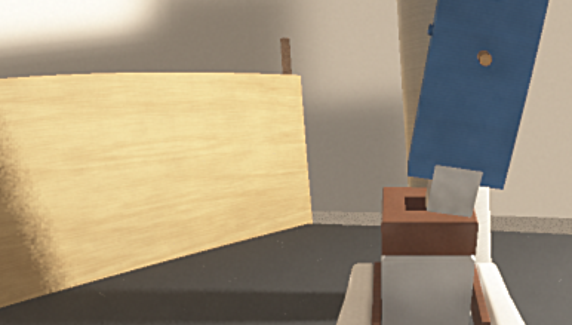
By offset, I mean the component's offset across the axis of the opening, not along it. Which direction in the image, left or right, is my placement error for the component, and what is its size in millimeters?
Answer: Right, 4.1 mm

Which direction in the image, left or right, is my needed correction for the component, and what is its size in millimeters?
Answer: Left, 4.1 mm

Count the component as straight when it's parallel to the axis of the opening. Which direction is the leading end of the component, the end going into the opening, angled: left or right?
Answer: left

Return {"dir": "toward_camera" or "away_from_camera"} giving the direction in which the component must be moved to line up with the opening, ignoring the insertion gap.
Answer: {"dir": "away_from_camera"}
